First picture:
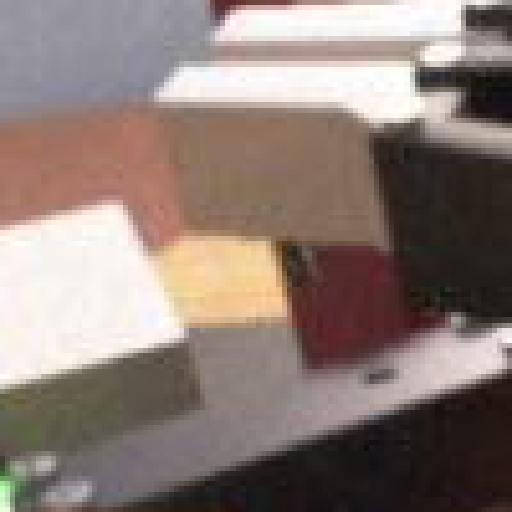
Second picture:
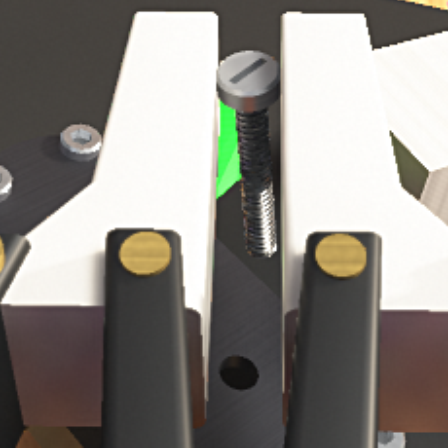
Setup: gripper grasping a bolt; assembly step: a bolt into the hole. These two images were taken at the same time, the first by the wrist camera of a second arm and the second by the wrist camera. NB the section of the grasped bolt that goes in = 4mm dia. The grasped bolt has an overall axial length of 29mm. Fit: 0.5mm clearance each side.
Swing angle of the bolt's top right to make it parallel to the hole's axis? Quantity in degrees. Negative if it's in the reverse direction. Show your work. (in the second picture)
Tip at [261, 246]
20 mm back along its center line: [252, 130]
If it were straight, that would be at [295, 125]
The difference has a component of 39.5 px left
At about 8.51 px/mm, that's 39.5 / 8.51 = 4.6 mm
Its top leans asin(4.6 / 20) = 13° that way, so its tip points right
=> 13

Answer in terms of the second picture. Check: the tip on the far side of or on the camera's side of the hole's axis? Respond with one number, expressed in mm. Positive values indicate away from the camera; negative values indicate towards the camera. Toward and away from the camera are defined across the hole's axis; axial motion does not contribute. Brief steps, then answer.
The second picture: tip at [261, 246], hole at [238, 372]
The first picture: tip at [303, 281], hole at [380, 376]
Let g be the gap along the axis, d the offset away from the second picture's camera, and s the offset to the right in the second picture
s ≈ -1.6 mm
In the second picture it looks 14.7 mm out along the axis: 0.65 g + 0.76 d + 0.01 s = 14.7
In the first picture it looks 14.6 mm out along the axis: 0.96 g + 0.18 d + 0.22 s = 14.6
Solving: g = 14.2 mm, d = 7.2 mm
=> 7.2

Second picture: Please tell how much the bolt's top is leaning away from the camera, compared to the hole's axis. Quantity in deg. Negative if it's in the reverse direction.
-7
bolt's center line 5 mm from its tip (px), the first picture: [292, 249]
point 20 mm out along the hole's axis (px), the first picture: [345, 234]
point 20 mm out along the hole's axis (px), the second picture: [271, 259]
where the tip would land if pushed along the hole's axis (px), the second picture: [239, 325]
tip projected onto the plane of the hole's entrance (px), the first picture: [328, 382]
